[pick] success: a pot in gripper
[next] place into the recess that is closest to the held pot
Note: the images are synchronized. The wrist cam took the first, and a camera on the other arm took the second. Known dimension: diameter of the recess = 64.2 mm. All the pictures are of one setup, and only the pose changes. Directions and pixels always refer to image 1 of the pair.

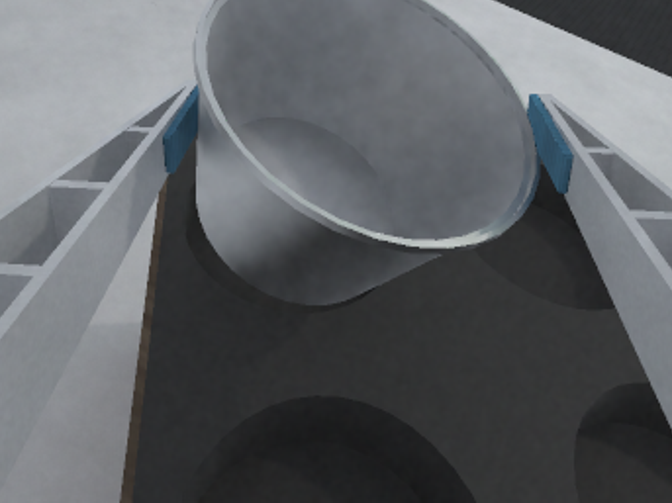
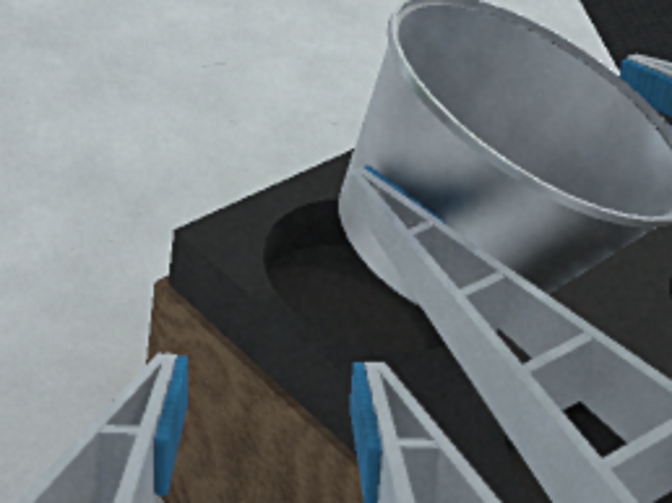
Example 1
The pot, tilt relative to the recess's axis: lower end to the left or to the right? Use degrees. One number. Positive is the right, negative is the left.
-12
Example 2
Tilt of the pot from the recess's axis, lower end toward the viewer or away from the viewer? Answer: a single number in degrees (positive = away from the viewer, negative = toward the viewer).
+9
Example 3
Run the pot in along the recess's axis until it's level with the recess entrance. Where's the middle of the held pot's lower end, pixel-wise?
(285, 261)

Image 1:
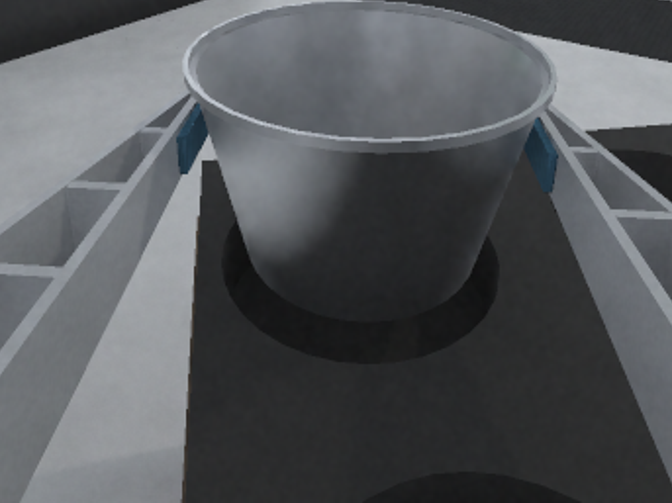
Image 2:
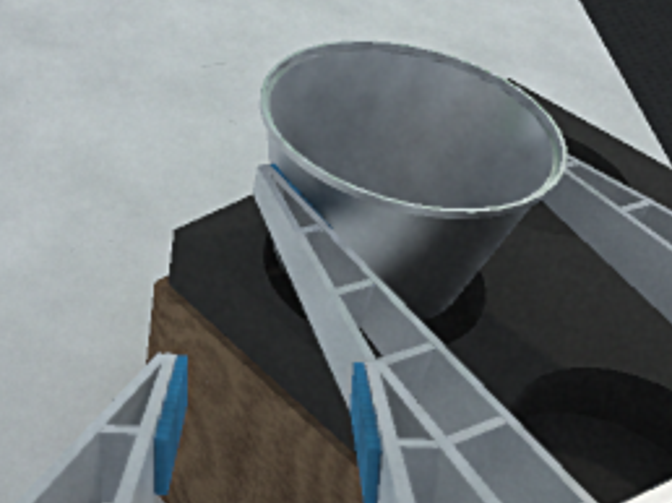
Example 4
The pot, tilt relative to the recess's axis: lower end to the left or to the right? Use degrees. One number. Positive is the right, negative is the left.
0
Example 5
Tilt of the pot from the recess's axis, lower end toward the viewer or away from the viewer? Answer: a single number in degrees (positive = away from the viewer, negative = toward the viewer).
0
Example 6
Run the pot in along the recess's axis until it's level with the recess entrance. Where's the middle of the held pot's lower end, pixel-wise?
(360, 237)

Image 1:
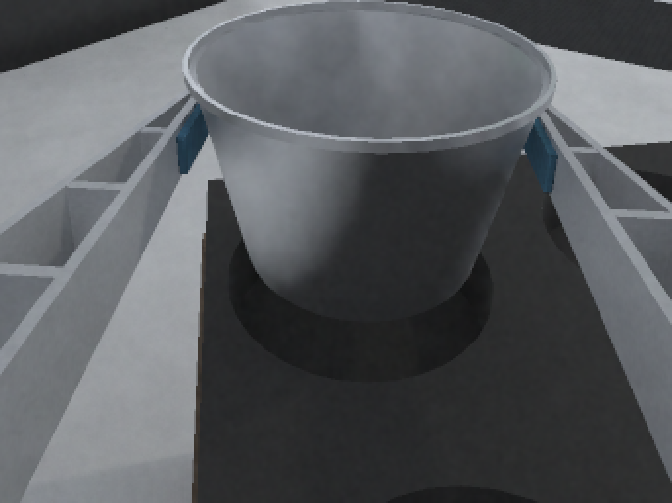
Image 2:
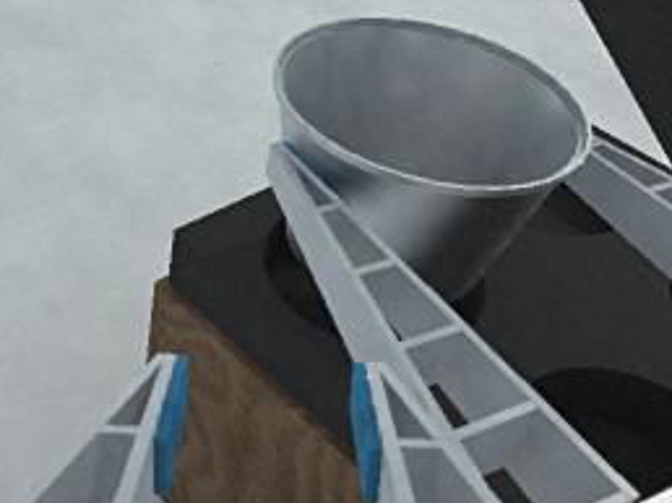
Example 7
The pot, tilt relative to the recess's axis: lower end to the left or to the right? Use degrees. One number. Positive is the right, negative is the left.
0
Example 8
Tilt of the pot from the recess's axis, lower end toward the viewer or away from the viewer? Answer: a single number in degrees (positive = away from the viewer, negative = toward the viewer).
0
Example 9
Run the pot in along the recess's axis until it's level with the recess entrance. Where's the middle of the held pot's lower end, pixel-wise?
(359, 267)

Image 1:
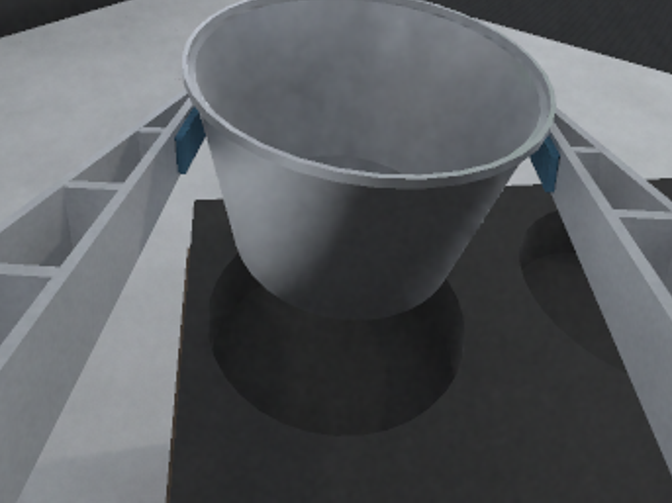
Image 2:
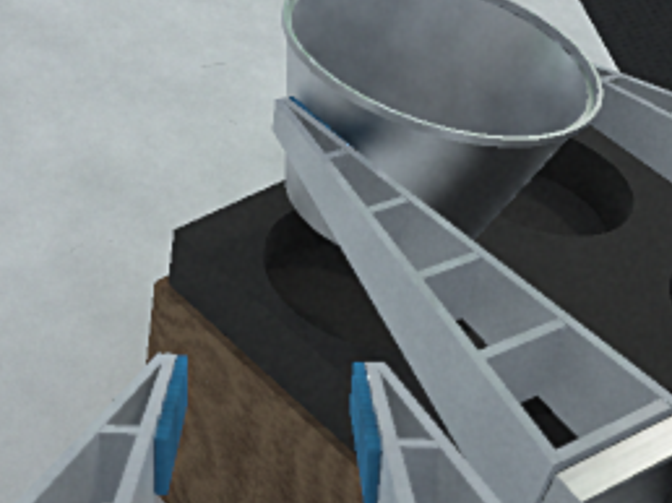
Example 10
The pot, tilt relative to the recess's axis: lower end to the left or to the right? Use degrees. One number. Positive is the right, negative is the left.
-2
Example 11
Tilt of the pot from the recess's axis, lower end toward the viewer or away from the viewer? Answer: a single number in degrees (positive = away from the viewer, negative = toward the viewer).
+3
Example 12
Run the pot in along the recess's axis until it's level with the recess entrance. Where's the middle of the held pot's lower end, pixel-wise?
(338, 290)

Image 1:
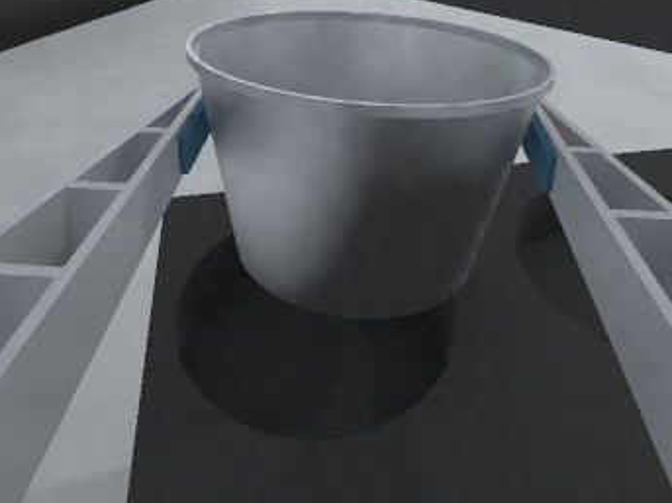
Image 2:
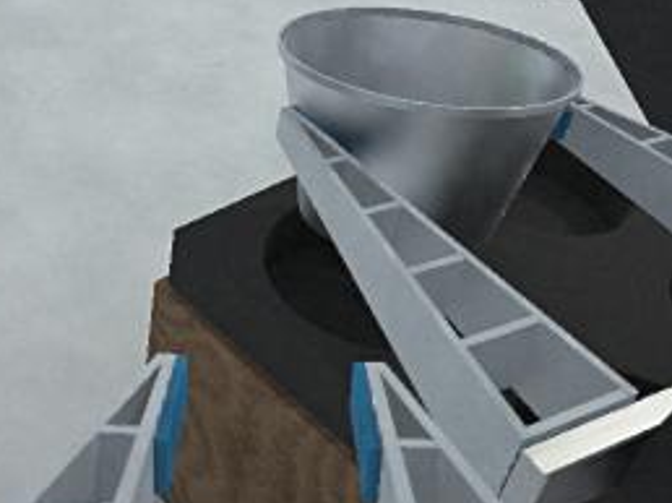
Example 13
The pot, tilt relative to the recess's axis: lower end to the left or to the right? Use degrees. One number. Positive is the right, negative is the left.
-3
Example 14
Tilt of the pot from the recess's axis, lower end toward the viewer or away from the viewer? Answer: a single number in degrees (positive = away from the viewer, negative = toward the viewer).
-10
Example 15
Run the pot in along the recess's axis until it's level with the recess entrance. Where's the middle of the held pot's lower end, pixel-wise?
(352, 280)

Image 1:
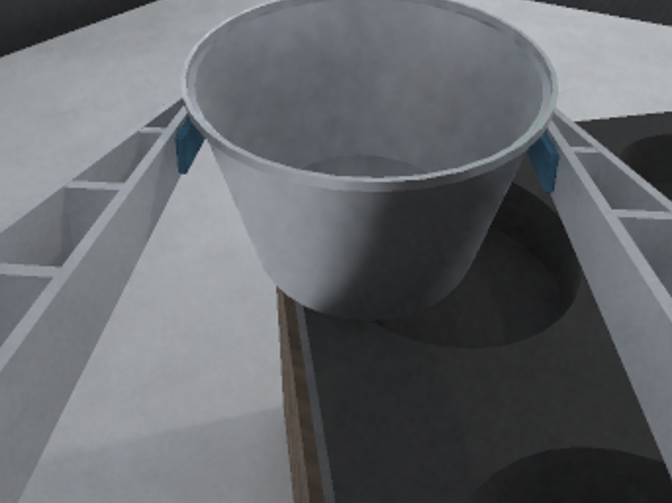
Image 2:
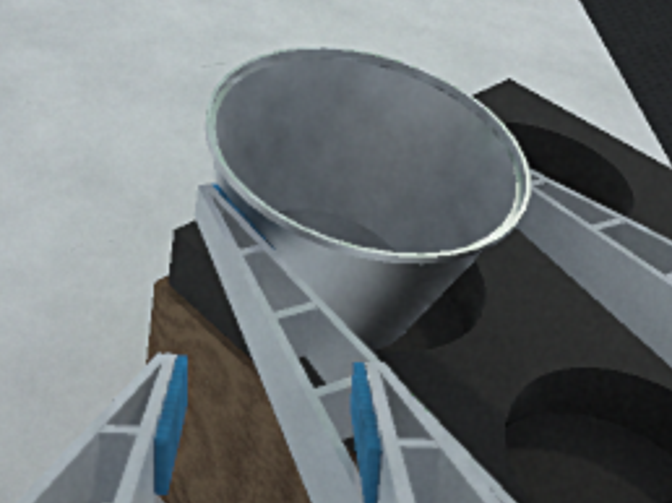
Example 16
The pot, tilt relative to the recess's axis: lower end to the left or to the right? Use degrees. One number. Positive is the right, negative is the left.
0
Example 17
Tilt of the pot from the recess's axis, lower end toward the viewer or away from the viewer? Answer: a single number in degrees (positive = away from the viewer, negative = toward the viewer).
+4
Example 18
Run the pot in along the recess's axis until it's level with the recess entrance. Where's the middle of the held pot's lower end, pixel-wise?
(363, 237)
